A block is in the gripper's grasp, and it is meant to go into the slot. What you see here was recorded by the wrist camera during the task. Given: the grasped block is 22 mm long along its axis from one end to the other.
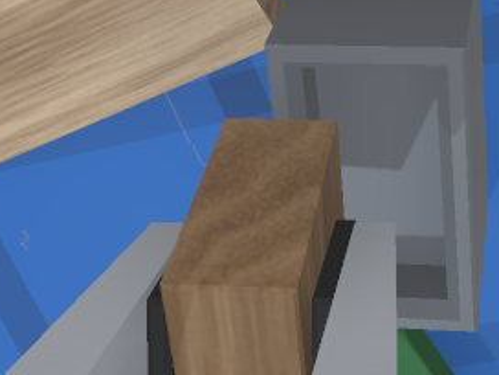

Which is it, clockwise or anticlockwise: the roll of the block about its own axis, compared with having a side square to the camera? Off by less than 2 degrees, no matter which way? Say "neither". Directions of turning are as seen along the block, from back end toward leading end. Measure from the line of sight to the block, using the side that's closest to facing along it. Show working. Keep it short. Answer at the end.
Across its leading end, its midline runs from x=239, y=225 to x=345, y=228
Square to the camera, that would run from x=240, y=213 to x=344, y=239
So it's rolled about 16° anticlockwise
Final answer: Anticlockwise

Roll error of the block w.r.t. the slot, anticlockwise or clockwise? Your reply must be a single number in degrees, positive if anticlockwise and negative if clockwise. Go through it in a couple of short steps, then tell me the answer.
Across its leading end, its midline runs from x=239, y=225 to x=345, y=228
Matched to the slot, that would run from x=239, y=226 to x=345, y=227
So it's rolled about 1° clockwise
Final answer: -1

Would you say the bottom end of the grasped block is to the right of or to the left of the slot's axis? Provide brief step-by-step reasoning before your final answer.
Leading end at x=292, y=226, slot at x=375, y=197
Gap along the axis ≈ 6.8 mm
Pushed straight in, it lands at x=306, y=184
Its miss has a component of 69.9 px to the left
Scale that way ≈ 8.67 px/mm
Offset = 69.9 / 8.67 = 8.1 mm
Final answer: Left
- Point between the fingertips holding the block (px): x=277, y=275
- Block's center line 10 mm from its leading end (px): x=273, y=300
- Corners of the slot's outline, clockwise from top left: x=298, y=74, x=433, y=77, x=446, y=309, x=322, y=304
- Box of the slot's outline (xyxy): [298, 74, 446, 309]
